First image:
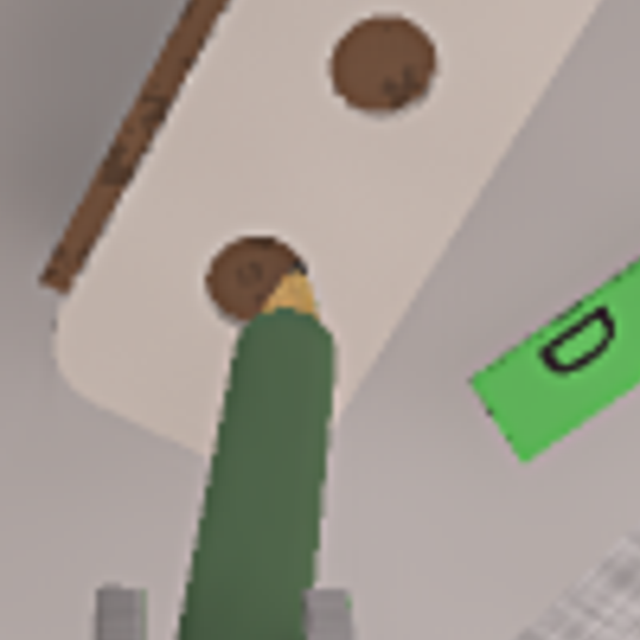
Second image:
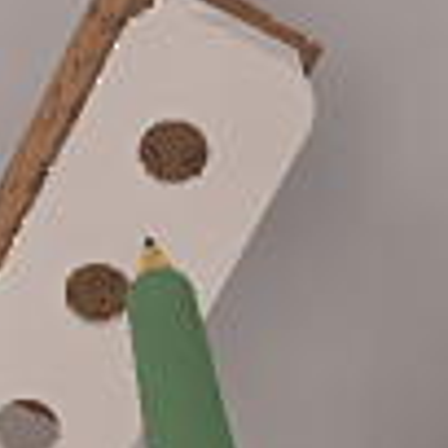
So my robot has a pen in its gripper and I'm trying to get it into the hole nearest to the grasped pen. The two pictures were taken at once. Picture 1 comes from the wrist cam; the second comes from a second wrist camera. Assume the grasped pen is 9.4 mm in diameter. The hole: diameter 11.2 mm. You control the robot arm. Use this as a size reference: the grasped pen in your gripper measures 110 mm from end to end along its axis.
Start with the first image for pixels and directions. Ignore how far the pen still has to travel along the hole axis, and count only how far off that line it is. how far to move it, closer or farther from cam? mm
farther, 8.1 mm
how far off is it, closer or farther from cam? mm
closer, 8.1 mm
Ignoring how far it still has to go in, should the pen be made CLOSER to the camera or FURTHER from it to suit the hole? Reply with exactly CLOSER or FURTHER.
FURTHER
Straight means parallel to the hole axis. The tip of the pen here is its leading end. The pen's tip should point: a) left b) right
a
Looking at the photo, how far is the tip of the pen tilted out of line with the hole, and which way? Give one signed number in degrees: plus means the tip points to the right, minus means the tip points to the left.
5.9°
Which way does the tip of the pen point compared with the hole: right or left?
Right
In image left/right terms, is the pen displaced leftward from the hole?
No
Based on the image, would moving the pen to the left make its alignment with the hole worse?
No
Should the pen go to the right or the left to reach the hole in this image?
The left
